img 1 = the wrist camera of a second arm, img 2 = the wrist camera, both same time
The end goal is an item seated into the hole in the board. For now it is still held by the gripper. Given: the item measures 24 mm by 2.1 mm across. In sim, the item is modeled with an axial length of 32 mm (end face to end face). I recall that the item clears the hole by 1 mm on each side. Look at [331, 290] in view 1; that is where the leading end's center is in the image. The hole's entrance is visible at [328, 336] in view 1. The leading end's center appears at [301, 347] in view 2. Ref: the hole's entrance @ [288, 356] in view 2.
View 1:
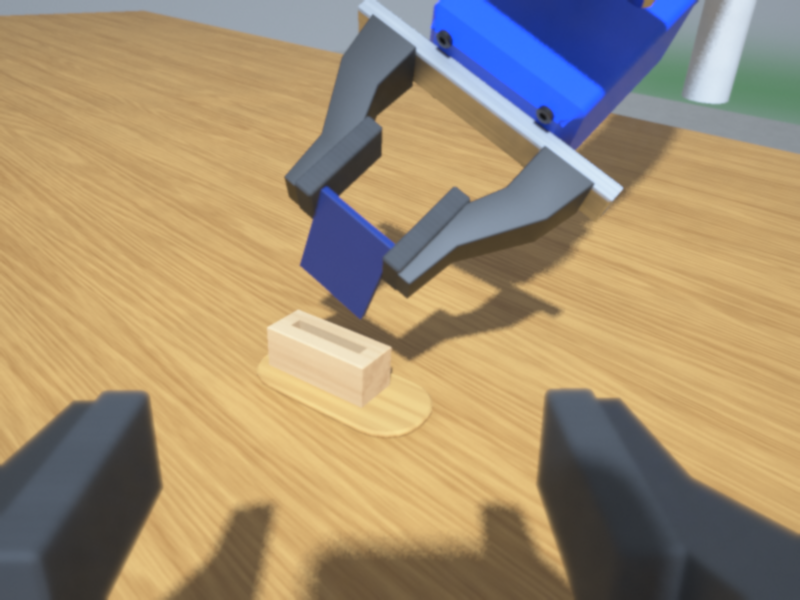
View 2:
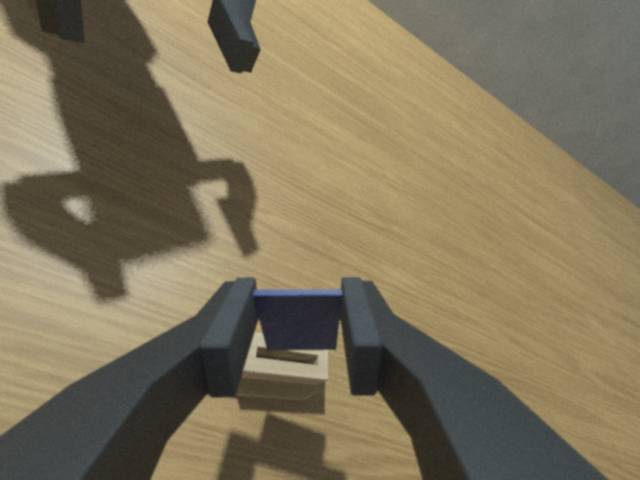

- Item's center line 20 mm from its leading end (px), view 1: [347, 247]
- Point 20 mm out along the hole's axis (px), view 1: [327, 276]
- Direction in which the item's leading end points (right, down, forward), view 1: [-0.29, 0.56, 0.78]
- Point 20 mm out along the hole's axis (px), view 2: [310, 344]
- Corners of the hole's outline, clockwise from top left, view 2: [257, 346], [318, 355], [318, 365], [255, 357]
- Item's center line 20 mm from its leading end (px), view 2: [299, 316]
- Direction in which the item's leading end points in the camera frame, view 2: [-0.01, 0.73, 0.68]
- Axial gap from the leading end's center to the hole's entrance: 16 mm
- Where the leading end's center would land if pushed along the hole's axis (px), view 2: [285, 356]
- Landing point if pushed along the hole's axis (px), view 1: [331, 337]
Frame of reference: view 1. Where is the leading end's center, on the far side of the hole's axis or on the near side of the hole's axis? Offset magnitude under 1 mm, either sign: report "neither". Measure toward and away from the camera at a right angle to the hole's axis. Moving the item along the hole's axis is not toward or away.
neither
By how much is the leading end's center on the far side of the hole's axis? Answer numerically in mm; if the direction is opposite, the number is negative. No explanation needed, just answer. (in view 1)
-1
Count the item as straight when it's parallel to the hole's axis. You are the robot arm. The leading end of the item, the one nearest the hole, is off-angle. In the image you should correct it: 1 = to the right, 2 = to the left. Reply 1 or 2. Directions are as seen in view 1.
1
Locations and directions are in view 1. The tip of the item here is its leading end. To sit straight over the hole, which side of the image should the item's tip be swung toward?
Right
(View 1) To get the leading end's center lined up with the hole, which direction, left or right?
Left
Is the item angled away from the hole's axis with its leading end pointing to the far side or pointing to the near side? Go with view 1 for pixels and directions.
Far side
